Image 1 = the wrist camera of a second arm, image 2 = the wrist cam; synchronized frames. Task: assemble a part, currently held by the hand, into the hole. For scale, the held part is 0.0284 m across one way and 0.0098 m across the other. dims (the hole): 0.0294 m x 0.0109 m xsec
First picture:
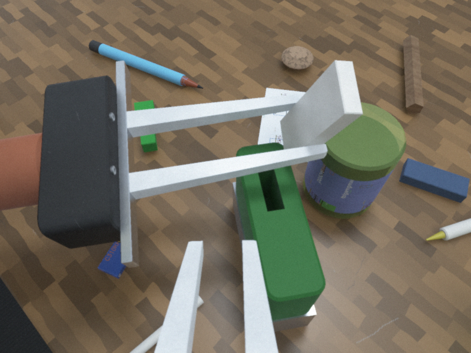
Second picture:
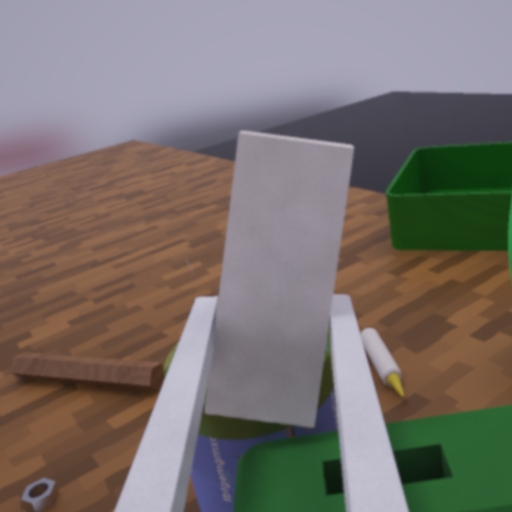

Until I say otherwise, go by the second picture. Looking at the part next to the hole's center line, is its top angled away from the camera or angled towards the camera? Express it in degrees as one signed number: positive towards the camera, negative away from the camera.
-12
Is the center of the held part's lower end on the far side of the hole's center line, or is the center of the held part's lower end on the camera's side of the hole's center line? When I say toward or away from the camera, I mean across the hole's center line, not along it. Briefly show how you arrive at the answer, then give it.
The second picture: tip at [260, 413], hole at [385, 468]
The first picture: tip at [289, 141], hole at [270, 189]
Let g be the gap along the axis, d the offset away from the second picture's camera, and s the offset to the right in the second picture
s ≈ -28.3 mm
In the second picture it looks 16.0 mm out along the axis: 0.73 g + 0.68 d + 0.09 s = 16.0
In the first picture it looks 7.0 mm across the axis (right is positive): 0.92 d + 0.4 s = 7.0
Solving: g = 6.9 mm, d = 19.9 mm
Final answer: Far side
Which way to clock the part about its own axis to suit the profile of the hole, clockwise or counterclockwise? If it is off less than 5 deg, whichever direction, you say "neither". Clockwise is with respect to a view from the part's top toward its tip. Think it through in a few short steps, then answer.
Across its tip, its midline runs from [209, 406] to [311, 420]
Matched to the hole, that would run from [208, 407] to [311, 419]
So it's rolled about 2° clockwise
Final answer: neither
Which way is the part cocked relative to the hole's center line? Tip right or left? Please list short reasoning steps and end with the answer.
Tip at [260, 413]
50 mm back along its center line: [284, 227]
If it were straight, that would be at [223, 240]
The difference has a component of 60.5 px right
At about 4.05 px/mm, that's 60.5 / 4.05 = 14.9 mm
Its top leans asin(14.9 / 50) = 17° that way, so its tip points left
Final answer: Left
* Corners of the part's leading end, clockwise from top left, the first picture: [280, 122], [292, 122], [298, 161], [286, 161]
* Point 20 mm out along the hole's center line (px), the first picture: [273, 172]
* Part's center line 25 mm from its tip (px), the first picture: [306, 126]
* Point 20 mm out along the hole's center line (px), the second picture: [375, 398]
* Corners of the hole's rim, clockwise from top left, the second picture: [322, 461], [440, 443], [453, 477], [325, 495]
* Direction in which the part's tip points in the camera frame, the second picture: [-0.13, 0.99, 0.09]
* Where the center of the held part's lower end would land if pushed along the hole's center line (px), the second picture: [264, 434]
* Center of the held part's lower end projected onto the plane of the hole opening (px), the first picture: [288, 147]
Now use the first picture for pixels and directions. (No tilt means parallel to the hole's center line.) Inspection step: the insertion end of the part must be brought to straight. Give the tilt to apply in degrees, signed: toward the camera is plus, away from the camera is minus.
11°
